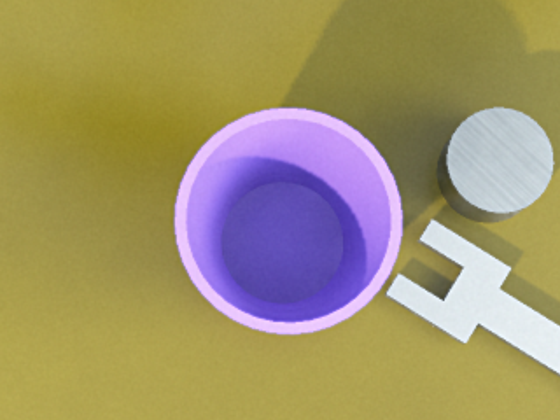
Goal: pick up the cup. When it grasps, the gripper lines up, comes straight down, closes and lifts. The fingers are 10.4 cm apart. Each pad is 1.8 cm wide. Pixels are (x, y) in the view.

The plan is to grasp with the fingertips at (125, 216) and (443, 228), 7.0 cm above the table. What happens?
It's held firmly, and lifts cleanly.
